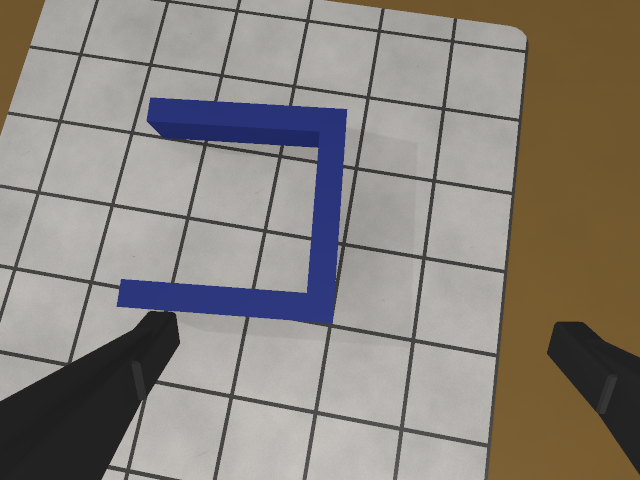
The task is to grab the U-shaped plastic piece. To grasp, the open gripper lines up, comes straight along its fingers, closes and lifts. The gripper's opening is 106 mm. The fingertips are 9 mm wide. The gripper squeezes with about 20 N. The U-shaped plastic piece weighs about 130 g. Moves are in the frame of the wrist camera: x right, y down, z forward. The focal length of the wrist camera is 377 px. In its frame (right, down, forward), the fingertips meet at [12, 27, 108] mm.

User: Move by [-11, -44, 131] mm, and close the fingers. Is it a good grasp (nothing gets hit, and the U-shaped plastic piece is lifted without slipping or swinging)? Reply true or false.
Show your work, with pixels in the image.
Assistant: Open fingertips: [238, 211] and [405, 214]
Their height above the table: 13 mm
Way in: clear.
The fingers overlap it by 16 mm from their tips.
Width at the pads: 16 mm
Once gripped, the pads press on it head-on.
Weight: about 130 g
Center of mass: [265, 210]
The pads can hold that.
Answer: true
